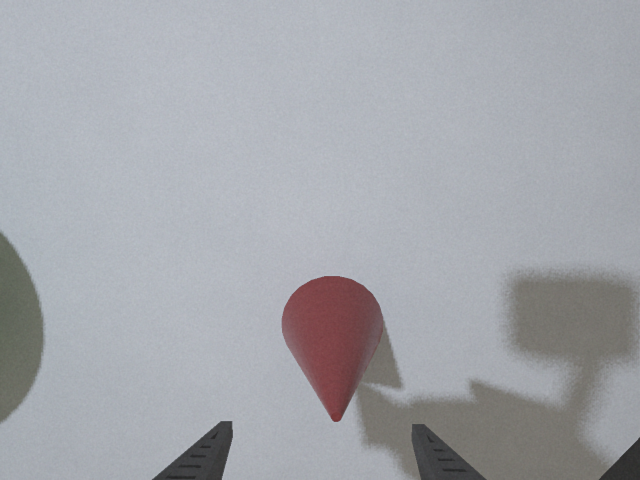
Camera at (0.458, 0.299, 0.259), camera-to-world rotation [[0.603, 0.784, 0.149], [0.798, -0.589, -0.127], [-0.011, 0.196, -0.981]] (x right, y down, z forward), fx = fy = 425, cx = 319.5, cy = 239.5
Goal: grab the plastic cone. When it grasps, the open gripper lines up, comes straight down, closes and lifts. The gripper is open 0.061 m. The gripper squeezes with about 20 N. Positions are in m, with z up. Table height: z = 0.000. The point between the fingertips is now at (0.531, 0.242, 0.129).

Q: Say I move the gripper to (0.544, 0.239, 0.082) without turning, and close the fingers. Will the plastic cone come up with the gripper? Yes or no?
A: Yes

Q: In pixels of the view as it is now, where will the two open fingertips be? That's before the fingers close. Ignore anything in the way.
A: (267, 388) and (400, 390)
